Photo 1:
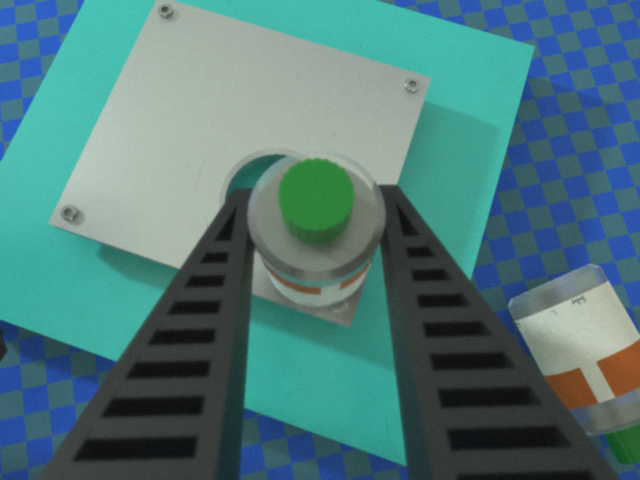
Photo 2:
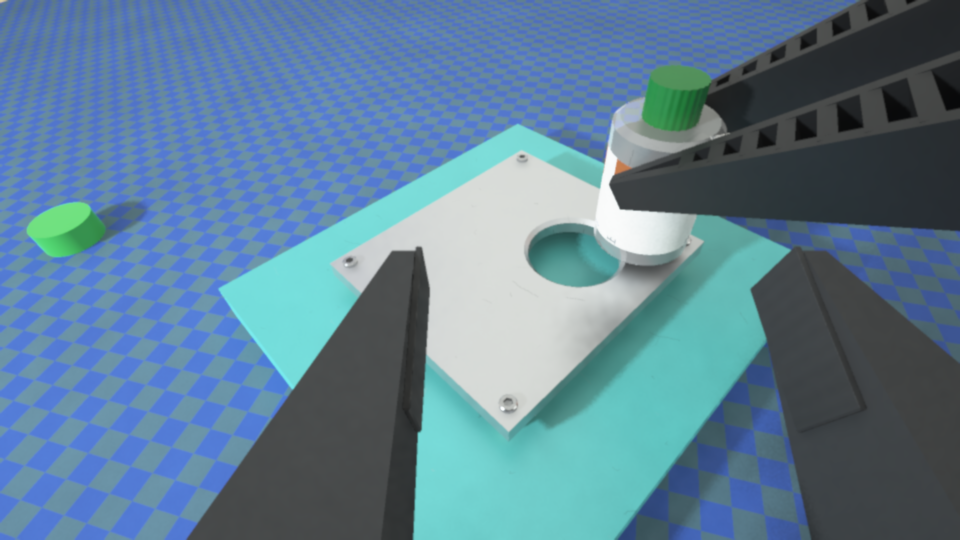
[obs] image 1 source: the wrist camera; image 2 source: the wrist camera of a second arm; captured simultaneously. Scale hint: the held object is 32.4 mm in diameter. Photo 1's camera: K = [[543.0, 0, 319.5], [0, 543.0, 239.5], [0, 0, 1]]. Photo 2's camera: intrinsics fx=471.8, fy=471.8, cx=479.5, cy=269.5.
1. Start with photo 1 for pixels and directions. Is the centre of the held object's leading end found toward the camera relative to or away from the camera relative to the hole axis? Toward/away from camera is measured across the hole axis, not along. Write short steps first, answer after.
Photo 1: bottom at (317, 256), hole at (275, 200)
Photo 2: bottom at (638, 238), hole at (574, 249)
Let g be the gap along the axis, d the offset away from photo 1's camera, and s the offset to the right in photo 1
s ≈ 10.4 mm
In photo 1 it looks -20.5 mm out along the axis: 0.33 g + 0.94 d - 0.08 s = -20.5
In photo 2 it looks 7.1 mm out along the axis: 0.73 g + 0.05 d + 0.68 s = 7.1
Solving: g = 1.5 mm, d = -21.5 mm
Final answer: toward
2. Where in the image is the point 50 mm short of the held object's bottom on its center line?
(316, 208)
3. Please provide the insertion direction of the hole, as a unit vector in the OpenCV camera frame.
[0.00, 0.25, 0.97]
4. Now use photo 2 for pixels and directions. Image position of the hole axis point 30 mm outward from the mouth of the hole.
(583, 182)
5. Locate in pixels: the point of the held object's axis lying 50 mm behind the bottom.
(671, 110)
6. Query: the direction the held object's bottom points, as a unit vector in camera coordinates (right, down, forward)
[0.05, 0.70, 0.72]
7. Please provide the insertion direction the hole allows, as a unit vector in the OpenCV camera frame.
[0.04, 0.69, 0.72]
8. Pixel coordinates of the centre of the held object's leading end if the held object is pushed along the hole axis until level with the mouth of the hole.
(637, 241)
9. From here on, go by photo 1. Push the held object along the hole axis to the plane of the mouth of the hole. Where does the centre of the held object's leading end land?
(317, 257)
